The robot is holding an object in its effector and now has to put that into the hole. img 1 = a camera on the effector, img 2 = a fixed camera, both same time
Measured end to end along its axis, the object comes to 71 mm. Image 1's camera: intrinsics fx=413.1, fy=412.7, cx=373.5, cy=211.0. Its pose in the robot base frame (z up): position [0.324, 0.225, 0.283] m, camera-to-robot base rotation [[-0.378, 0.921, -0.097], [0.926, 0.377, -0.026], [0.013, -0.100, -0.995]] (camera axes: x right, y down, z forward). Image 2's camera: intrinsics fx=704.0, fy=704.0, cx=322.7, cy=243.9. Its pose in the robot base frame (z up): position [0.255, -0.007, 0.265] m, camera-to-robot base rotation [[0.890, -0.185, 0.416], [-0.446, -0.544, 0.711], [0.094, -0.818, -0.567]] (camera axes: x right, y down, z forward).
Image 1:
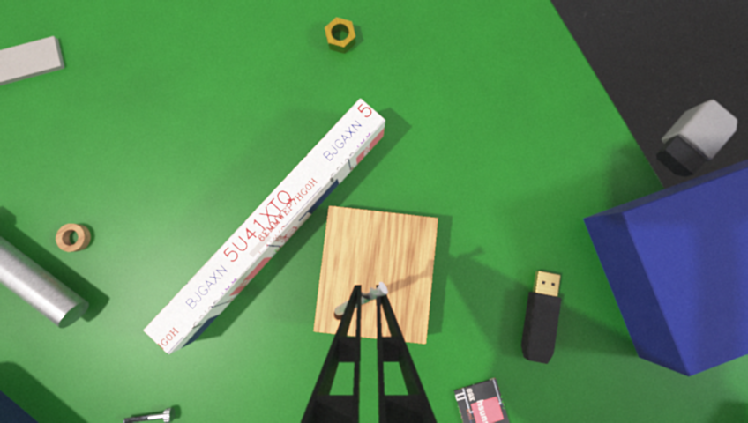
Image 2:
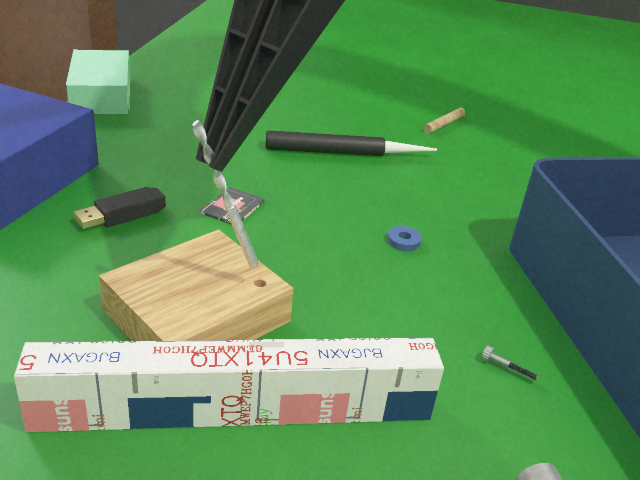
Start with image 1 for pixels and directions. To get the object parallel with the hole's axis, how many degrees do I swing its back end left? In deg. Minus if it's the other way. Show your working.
Leading end at [338, 310]
50 mm back along its center line: [366, 296]
If it were straight, that would be at [329, 329]
The difference has a component of 36.9 px right
At about 2.7 px/mm, that's 36.9 / 2.7 = 13.7 mm
Its back end leans asin(13.7 / 50) = 16° that way, so its leading end points left
=> 16
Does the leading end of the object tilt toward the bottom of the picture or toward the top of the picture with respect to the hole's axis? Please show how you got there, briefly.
Leading end at [338, 310]
50 mm back along its center line: [366, 296]
If it were straight, that would be at [329, 329]
The difference has a component of 31.8 px toward the top of the picture
At about 2.75 px/mm, that's 31.8 / 2.75 = 11.6 mm
Its back end leans asin(11.6 / 50) = 13° that way, so its leading end points toward the bottom of the picture
=> down
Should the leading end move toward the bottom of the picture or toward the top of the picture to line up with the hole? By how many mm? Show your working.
Leading end at [338, 310], hole at [339, 314]
Gap along the axis ≈ 11.2 mm
Pushed straight in, it lands at [340, 307]
Its miss has a component of 7.2 px toward the top of the picture
Scale that way ≈ 1.99 px/mm
Offset = 7.2 / 1.99 = 3.6 mm
=> 3.6 mm down
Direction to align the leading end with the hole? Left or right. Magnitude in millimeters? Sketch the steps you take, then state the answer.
Leading end at [338, 310], hole at [339, 314]
Gap along the axis ≈ 11.2 mm
Pushed straight in, it lands at [340, 307]
Its miss has a component of 1.4 px right
Scale that way ≈ 1.96 px/mm
Offset = 1.4 / 1.96 = 0.7 mm
=> 0.7 mm left
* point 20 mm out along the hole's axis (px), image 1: [335, 321]
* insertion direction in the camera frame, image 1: [-0.01, 0.10, 0.99]
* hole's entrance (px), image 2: [260, 282]
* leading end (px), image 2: [254, 265]
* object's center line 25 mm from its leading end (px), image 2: [235, 219]
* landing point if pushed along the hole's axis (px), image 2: [253, 285]
